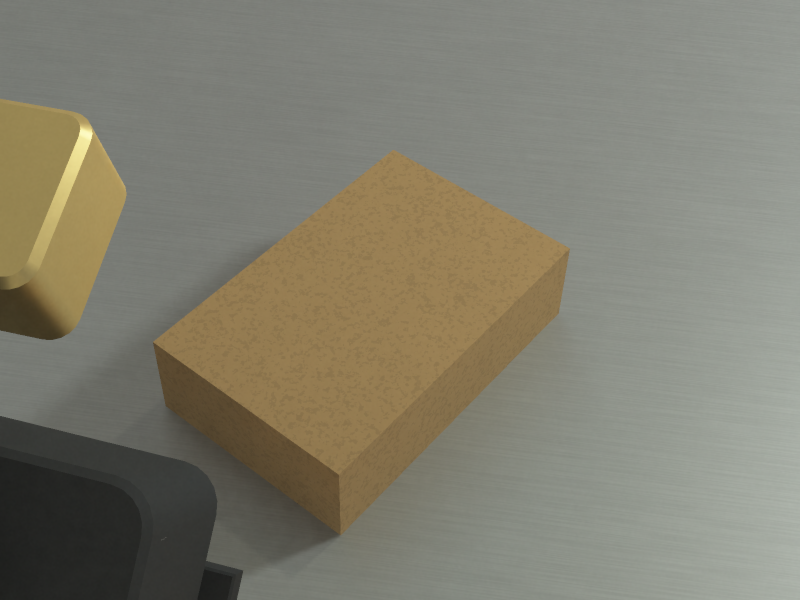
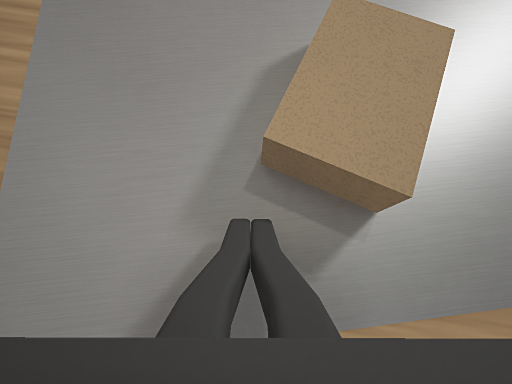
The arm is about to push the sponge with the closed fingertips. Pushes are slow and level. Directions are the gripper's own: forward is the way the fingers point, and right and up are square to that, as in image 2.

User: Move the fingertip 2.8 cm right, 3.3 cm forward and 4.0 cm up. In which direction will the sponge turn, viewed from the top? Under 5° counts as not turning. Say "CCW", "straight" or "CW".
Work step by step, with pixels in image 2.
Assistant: The push goes from [250, 230] to [304, 134].
In image 2, it goes mostly up.
The center of mass is at [356, 97]. Projected to the push's height, it's at [349, 109].
The push's line passes left of the center of mass.
Pushing up, left of the center of mass, turns it clockwise.
Answer: CW
